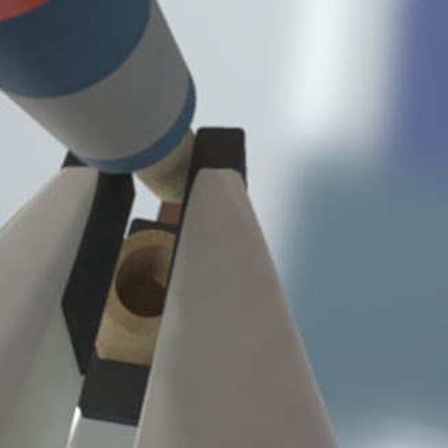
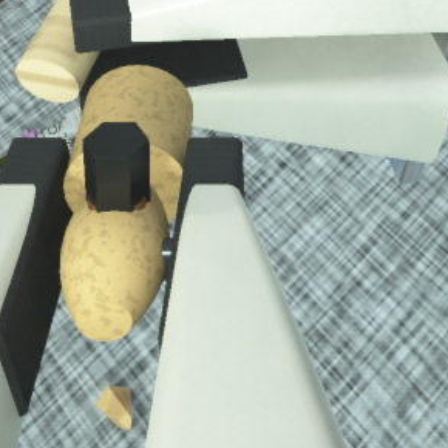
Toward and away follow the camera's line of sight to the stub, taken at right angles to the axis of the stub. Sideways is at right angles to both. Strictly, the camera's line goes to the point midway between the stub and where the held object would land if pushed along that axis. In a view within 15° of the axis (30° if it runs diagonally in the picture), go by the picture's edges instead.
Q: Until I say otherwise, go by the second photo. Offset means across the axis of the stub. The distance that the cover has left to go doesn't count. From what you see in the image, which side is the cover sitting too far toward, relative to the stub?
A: The right
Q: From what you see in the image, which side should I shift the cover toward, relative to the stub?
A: The left
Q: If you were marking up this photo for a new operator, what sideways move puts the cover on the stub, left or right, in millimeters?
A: Left, 16.5 mm
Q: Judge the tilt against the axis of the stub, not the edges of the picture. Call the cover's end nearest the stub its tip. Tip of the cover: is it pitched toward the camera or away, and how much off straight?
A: Away, 21°
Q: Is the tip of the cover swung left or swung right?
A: It's swung left.
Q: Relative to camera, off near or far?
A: Near
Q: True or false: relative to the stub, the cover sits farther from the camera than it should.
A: False
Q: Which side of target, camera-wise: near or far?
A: Near.
